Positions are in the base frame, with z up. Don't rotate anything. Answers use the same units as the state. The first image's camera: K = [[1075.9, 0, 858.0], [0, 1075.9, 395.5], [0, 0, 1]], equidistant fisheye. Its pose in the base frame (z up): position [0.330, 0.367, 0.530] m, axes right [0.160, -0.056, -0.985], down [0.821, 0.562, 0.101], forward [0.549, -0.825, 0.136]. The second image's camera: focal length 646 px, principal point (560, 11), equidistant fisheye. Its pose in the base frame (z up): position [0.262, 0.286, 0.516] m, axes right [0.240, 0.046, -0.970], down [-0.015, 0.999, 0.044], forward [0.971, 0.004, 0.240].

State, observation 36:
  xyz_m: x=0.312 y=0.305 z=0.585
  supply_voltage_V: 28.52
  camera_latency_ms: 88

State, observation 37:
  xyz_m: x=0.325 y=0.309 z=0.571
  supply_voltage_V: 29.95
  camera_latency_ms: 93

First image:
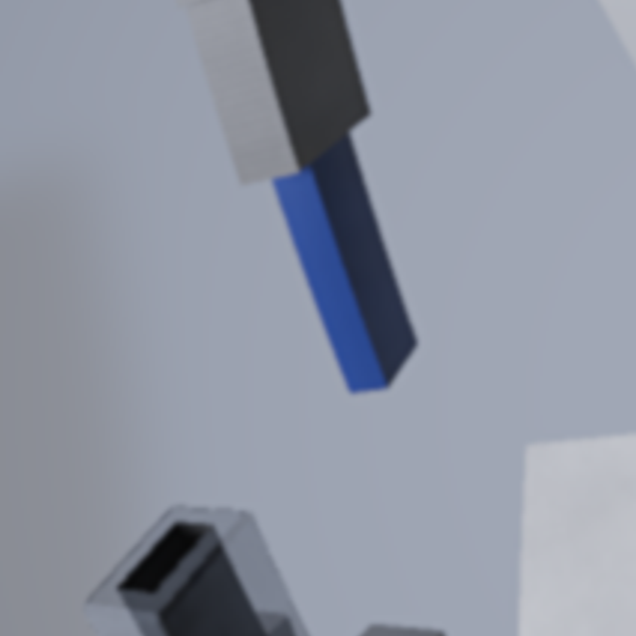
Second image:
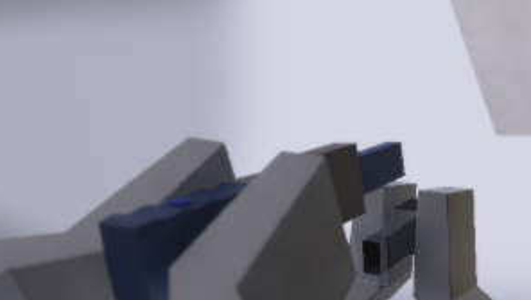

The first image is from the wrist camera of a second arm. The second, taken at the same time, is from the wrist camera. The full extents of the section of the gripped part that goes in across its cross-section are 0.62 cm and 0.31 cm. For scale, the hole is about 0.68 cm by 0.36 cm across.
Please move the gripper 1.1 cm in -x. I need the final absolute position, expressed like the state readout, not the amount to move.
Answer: x=0.314 y=0.309 z=0.571
